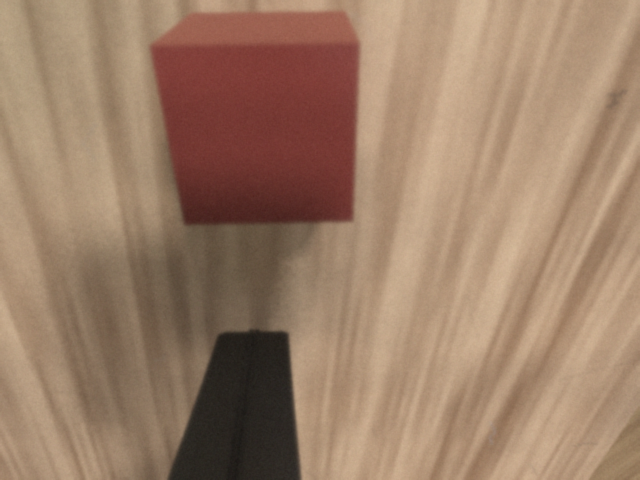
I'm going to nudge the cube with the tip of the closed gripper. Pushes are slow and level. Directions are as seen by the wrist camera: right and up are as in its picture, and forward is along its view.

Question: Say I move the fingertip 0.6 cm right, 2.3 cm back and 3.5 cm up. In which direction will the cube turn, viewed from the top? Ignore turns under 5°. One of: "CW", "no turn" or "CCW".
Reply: no turn
